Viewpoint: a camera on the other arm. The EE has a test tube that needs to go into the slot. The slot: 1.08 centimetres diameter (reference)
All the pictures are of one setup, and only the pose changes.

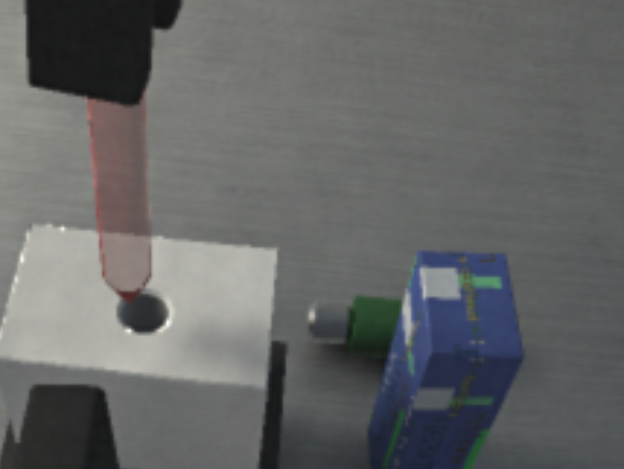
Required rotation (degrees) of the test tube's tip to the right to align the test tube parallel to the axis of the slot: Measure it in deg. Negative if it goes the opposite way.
0.0
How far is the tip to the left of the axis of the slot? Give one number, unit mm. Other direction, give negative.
+3
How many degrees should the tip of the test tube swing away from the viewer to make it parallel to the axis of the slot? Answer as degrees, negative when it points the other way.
0.0
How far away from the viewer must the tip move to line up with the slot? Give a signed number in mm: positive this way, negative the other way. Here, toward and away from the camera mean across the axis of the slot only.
+4
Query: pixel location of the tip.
[128, 298]
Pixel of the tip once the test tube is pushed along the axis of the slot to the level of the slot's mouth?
[130, 325]

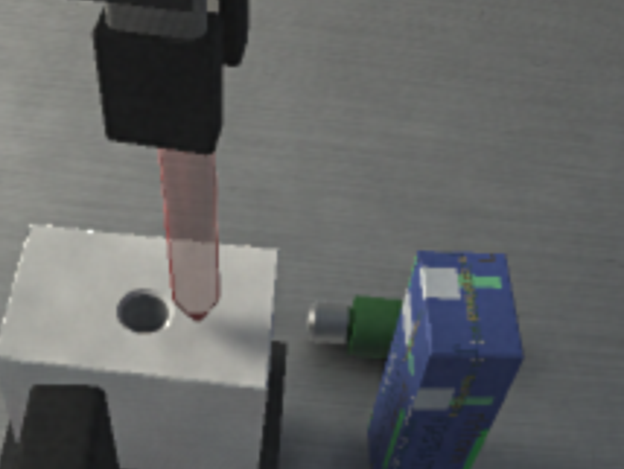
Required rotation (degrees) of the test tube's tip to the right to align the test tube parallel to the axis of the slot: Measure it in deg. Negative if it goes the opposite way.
-2.6
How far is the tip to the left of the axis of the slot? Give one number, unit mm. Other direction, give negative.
-12
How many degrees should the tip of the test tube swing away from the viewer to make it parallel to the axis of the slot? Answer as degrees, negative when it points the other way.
-2.2
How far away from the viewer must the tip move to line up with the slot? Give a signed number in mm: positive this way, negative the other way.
+3
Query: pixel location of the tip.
[197, 317]
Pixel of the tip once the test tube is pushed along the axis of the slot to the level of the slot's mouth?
[197, 322]

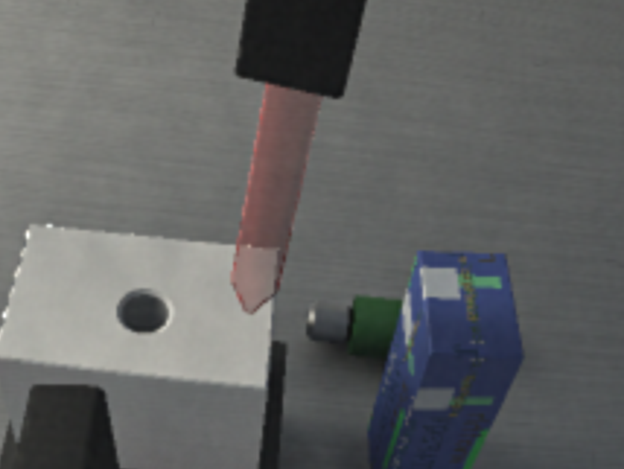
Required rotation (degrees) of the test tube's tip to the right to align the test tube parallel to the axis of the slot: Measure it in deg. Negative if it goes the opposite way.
+4.9
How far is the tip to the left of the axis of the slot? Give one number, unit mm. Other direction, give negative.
-23
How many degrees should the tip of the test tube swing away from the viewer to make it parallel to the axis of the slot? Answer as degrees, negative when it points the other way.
+4.8
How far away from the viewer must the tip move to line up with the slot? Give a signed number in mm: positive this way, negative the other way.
+4
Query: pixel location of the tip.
[249, 309]
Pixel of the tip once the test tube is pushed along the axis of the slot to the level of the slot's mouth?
[248, 327]

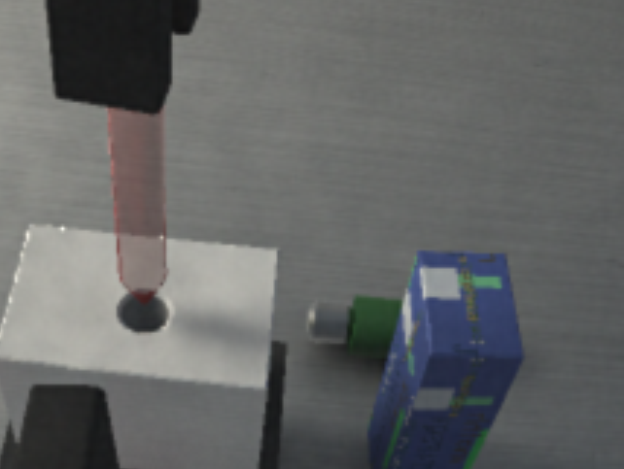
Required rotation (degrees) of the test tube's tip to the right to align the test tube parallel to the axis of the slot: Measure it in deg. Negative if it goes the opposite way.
0.0
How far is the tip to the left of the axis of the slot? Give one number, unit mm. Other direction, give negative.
0
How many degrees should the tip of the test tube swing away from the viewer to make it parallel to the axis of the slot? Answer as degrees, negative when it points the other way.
0.0
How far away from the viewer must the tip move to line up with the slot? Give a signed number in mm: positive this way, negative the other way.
0
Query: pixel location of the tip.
[144, 299]
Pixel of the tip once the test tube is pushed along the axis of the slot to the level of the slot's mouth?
[144, 311]

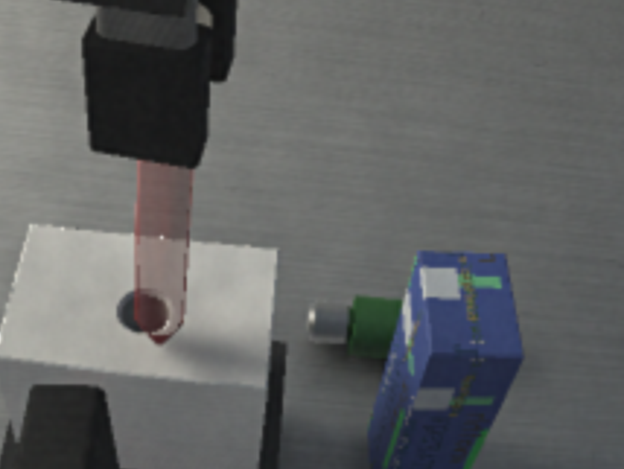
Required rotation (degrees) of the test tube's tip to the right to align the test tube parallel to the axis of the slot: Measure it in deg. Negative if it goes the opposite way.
+2.2
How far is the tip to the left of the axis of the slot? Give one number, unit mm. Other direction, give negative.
-3
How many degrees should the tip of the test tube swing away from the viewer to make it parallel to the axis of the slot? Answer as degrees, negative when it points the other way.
0.0
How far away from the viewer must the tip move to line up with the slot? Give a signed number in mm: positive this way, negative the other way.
+8
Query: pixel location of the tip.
[159, 340]
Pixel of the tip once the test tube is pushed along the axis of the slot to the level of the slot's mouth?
[159, 340]

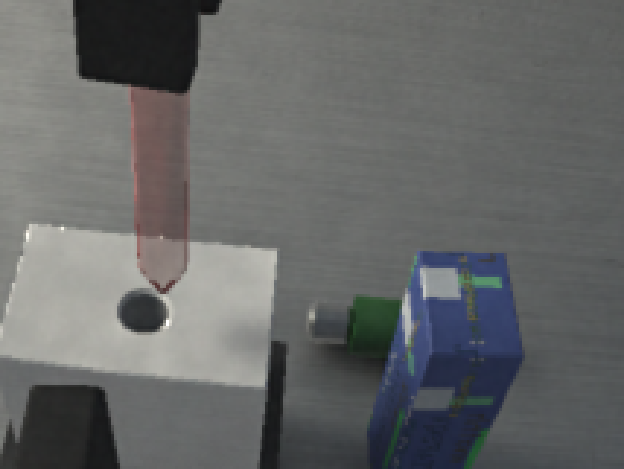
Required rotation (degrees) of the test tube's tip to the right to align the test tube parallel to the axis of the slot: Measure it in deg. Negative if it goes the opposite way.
0.0
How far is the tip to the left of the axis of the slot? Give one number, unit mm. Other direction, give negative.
-4
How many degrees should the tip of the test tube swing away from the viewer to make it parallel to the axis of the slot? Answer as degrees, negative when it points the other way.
0.0
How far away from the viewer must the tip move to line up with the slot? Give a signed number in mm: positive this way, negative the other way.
+2
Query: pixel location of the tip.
[163, 289]
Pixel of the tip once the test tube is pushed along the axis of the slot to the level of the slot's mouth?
[164, 316]

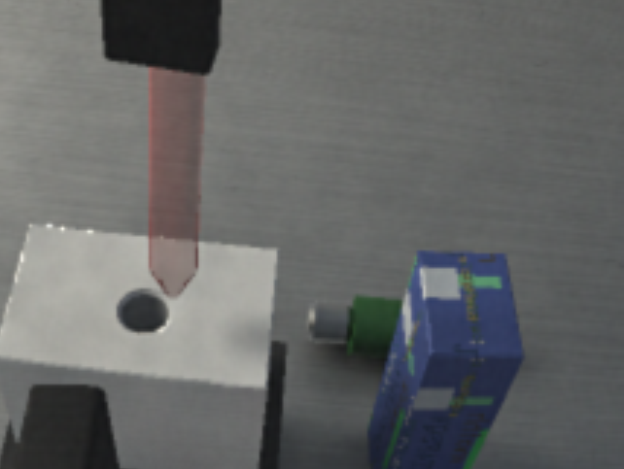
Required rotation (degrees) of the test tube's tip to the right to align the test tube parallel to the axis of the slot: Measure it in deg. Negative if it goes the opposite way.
+1.2
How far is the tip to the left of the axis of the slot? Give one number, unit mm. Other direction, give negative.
-6
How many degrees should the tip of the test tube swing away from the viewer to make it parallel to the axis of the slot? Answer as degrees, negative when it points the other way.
+4.9
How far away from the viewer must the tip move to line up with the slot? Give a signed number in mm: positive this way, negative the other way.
+2
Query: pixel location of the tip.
[172, 294]
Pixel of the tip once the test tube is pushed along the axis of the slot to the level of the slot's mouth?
[173, 318]

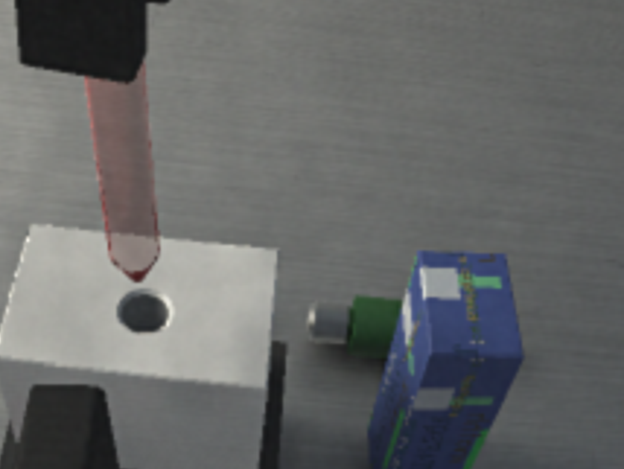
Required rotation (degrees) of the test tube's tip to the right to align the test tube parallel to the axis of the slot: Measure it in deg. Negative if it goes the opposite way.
-2.1
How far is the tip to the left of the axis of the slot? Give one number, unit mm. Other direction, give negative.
+1
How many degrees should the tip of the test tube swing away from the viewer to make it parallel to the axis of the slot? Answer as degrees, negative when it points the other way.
-1.7
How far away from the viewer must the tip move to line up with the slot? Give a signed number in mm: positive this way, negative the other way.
+3
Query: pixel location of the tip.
[137, 278]
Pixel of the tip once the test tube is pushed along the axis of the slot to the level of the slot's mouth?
[140, 324]
